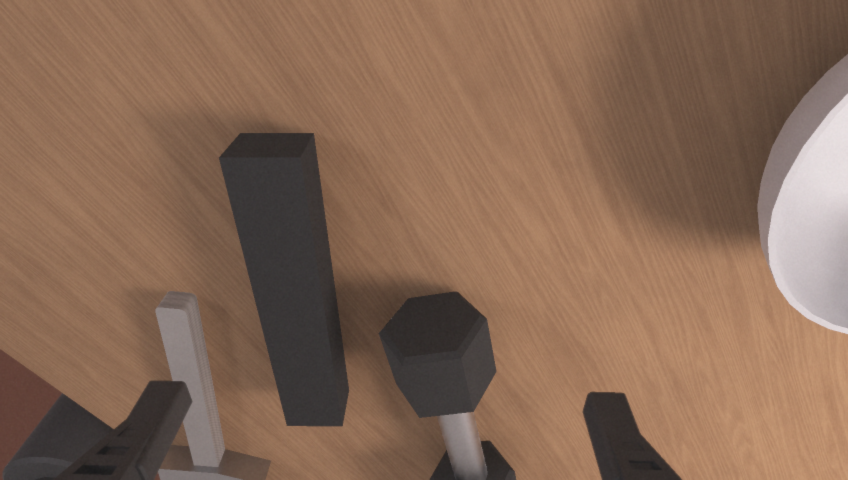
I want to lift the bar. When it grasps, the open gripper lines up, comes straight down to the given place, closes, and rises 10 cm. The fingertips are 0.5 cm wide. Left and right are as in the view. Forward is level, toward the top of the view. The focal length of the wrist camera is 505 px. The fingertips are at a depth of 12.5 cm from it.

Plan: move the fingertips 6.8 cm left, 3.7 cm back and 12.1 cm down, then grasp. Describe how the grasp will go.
The fingers miss it, and close on air.

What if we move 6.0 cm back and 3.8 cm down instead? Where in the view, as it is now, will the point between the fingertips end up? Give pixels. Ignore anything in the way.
(401, 422)

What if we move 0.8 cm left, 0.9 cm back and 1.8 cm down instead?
(365, 364)
